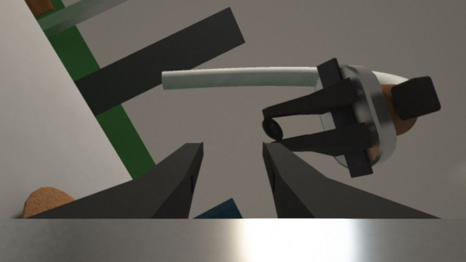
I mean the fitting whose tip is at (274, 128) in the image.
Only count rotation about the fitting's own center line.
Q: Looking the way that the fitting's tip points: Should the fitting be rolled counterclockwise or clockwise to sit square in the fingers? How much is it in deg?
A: 21° counterclockwise
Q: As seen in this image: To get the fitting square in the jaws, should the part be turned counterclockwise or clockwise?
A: Clockwise
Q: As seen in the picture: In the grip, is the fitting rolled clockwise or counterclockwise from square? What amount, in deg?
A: 21° counterclockwise
